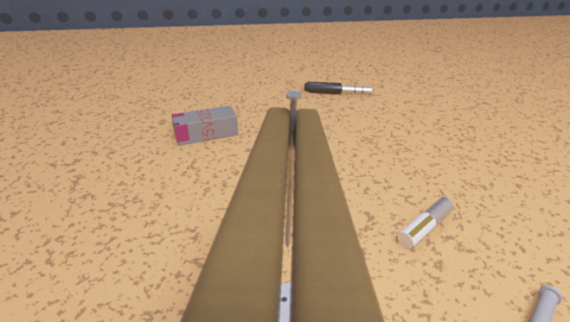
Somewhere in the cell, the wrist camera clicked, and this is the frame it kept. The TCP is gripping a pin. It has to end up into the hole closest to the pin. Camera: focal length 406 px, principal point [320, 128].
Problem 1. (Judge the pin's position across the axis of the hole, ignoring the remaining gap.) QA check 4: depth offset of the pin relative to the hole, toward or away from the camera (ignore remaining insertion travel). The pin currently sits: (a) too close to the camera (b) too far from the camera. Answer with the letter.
a

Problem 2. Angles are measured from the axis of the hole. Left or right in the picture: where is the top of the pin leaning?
Right

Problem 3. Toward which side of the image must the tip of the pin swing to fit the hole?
Right

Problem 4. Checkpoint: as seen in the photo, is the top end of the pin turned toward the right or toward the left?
right

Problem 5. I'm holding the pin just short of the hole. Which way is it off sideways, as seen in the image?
Right.
